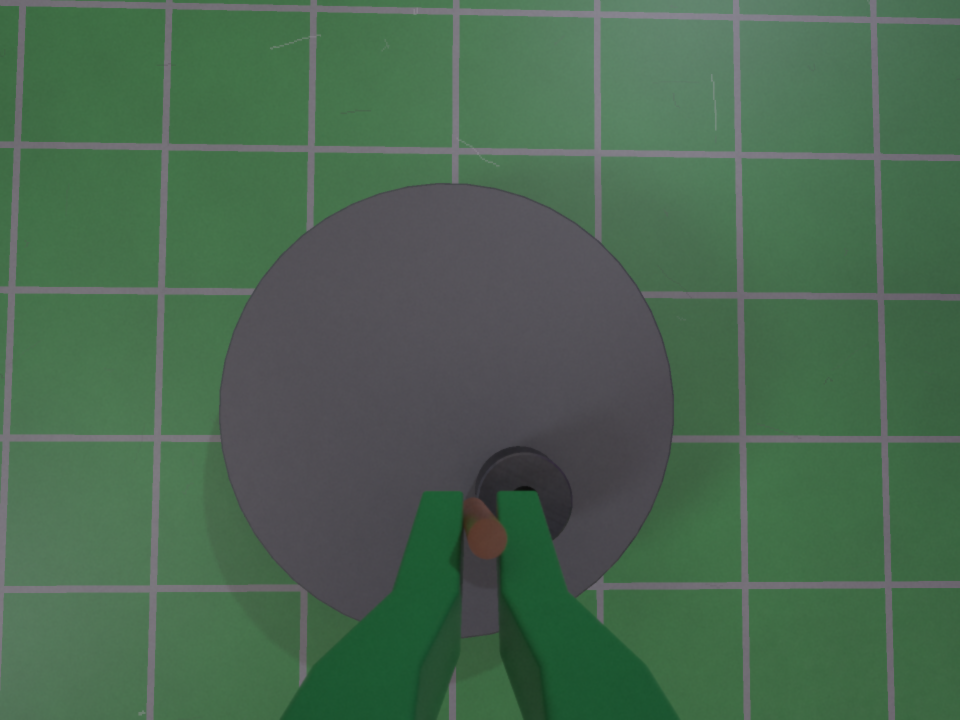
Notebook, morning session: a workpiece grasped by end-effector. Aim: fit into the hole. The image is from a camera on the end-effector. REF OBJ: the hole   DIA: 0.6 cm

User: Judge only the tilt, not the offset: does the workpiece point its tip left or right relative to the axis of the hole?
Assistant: Left
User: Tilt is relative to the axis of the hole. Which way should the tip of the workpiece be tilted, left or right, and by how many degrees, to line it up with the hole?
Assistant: Right, 2 degrees
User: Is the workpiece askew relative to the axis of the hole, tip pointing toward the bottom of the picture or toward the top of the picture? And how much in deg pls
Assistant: 7° down
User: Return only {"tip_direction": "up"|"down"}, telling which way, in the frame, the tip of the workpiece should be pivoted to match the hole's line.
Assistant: {"tip_direction": "up"}
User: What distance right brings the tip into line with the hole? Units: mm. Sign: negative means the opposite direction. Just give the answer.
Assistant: +10.2
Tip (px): (473, 510)
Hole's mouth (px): (524, 501)
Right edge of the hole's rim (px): (540, 501)
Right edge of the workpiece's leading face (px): (485, 510)
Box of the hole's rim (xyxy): [509, 485, 540, 516]
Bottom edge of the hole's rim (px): (524, 516)
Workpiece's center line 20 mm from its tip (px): (479, 522)
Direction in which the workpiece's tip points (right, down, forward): [-0.06, 0.16, 0.99]
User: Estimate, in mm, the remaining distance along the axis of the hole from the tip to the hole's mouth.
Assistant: Can't tell exactly when looking along the axis: about 2 to 15 mm. A side view would settle it.
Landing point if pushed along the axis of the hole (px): (472, 503)
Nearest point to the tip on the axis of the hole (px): (528, 508)
